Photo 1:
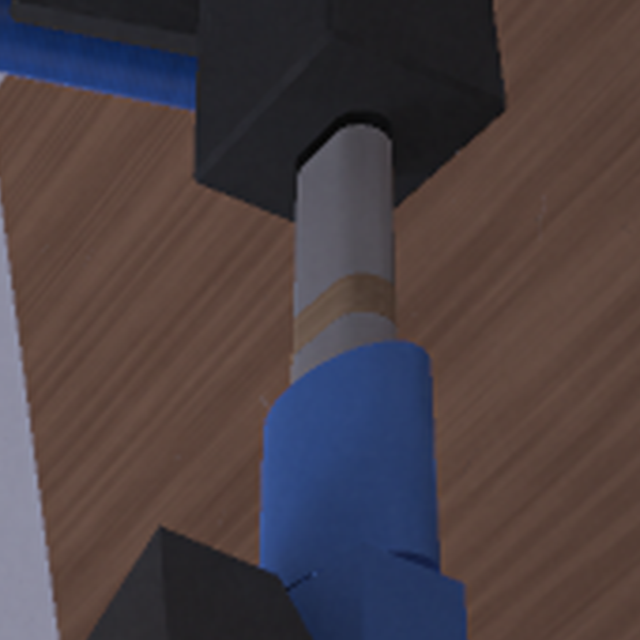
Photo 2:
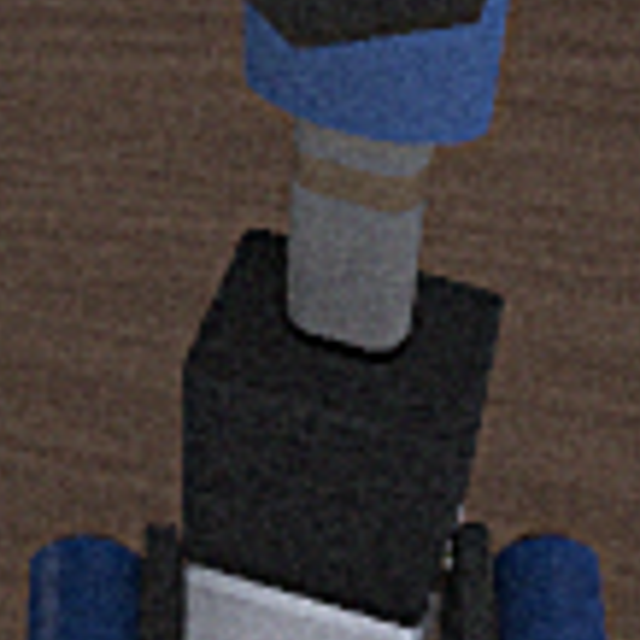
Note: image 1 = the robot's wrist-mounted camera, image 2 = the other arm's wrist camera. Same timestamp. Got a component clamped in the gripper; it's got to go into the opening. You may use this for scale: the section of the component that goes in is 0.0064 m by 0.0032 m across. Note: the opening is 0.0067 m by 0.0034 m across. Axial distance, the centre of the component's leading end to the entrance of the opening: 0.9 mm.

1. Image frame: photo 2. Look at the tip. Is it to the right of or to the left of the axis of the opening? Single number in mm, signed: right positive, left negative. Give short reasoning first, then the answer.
Tip at (347, 318), opening at (346, 329)
Gap along the axis ≈ 0.9 mm
Pushed straight in, it lands at (346, 329)
Its miss has a component of 0.1 px right
Scale that way ≈ 19.48 px/mm
Offset = 0.1 / 19.48 = 0.0 mm
Answer: 0.0

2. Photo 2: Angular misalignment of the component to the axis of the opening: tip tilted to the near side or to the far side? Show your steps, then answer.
Tip at (347, 318)
10 mm back along its center line: (358, 186)
If it were straight, that would be at (360, 180)
The difference has a component of 5.3 px to the near side
At about 15.01 px/mm, that's 5.3 / 15.01 = 0.4 mm
Its rear end leans asin(0.4 / 10) = 2° that way, so its tip points to the far side
Answer: Far side

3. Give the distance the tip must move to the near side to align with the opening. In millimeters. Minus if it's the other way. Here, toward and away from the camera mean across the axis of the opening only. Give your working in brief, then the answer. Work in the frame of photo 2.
Photo 2: tip at (347, 318), opening at (346, 329)
Photo 1: tip at (343, 160), opening at (343, 148)
Let g be the gap along the axis, d the offset away from photo 2's camera, and s the offset to the right in photo 2
s ≈ 0.0 mm
In photo 2 it looks 0.6 mm out along the axis: 0.65 g + 0.76 d = 0.6
In photo 1 it looks 0.0 mm across the axis (right is positive): 0.92 d - 0.4 s = 0.0
Solving: g = 0.9 mm, d = 0.0 mm
Answer: 0.0

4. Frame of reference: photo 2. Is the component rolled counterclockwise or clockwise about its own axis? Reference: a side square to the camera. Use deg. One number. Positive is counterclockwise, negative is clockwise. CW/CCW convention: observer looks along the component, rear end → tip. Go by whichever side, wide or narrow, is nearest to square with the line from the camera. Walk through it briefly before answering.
Across its tip, its midline runs from (288, 302) to (407, 335)
Square to the camera, that would run from (285, 313) to (409, 324)
So it's rolled about 13° clockwise
Answer: -13
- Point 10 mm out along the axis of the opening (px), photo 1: (349, 290)
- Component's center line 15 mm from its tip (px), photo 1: (344, 381)
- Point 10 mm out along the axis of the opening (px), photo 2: (359, 193)
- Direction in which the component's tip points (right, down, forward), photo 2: [0.02, 0.52, 0.86]
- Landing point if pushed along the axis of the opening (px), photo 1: (342, 148)
